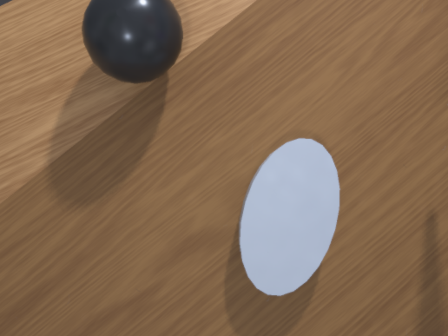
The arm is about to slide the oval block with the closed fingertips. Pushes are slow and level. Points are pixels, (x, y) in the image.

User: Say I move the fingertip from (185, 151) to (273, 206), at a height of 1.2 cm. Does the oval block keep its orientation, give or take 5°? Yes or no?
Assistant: Yes

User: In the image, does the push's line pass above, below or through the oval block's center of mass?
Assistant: Through it

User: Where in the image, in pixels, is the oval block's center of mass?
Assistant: (287, 214)

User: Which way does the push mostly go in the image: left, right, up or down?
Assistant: right
